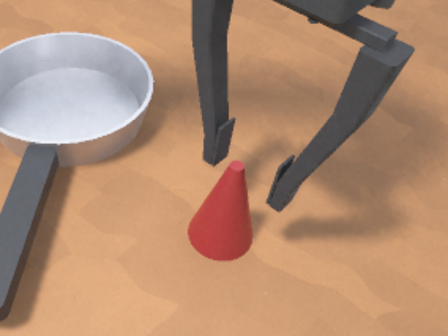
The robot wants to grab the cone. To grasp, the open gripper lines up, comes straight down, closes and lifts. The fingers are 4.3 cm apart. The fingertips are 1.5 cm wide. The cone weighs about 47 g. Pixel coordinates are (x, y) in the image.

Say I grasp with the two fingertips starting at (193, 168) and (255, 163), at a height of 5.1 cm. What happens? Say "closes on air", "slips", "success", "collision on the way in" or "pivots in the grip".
closes on air
